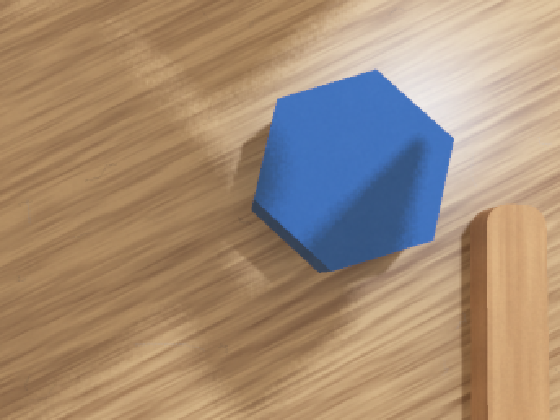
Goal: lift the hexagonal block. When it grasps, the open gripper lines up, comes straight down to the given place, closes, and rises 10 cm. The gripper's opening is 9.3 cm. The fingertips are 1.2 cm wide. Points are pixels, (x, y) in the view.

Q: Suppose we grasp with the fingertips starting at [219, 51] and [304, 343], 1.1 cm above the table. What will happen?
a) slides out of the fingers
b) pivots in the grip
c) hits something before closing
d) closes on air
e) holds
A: a
